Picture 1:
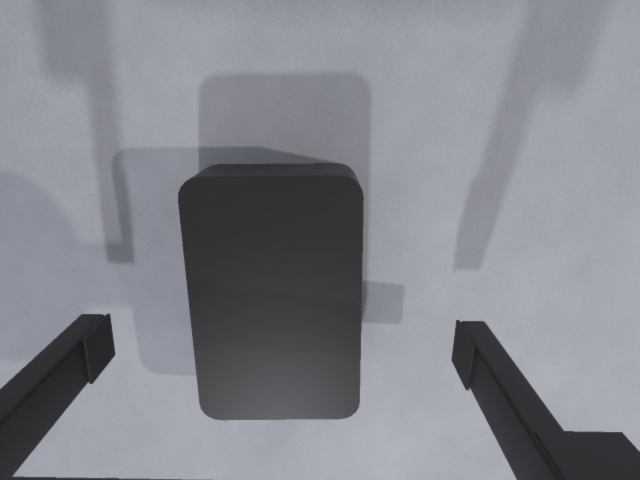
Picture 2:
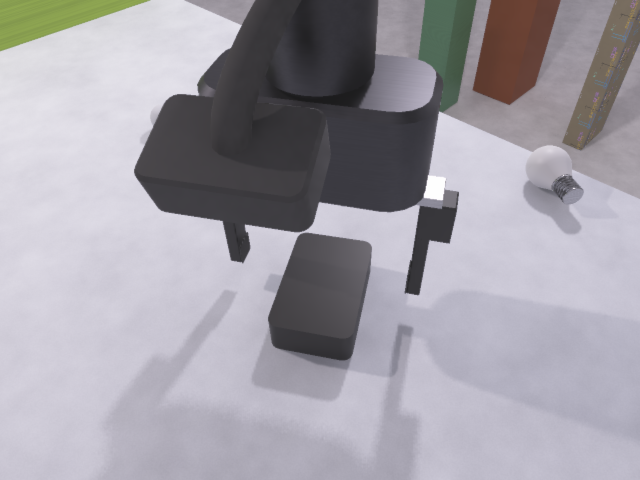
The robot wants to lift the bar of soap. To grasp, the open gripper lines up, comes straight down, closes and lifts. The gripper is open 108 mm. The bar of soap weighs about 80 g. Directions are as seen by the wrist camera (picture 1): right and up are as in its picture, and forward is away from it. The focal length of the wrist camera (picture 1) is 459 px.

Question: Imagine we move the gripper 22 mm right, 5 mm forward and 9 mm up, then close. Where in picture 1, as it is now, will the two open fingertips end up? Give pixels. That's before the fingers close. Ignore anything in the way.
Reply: (185, 302) and (514, 308)

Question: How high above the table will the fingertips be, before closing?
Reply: 13 mm

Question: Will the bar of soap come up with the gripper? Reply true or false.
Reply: true

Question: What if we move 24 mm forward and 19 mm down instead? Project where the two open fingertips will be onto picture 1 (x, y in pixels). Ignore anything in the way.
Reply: (142, 372) and (434, 377)
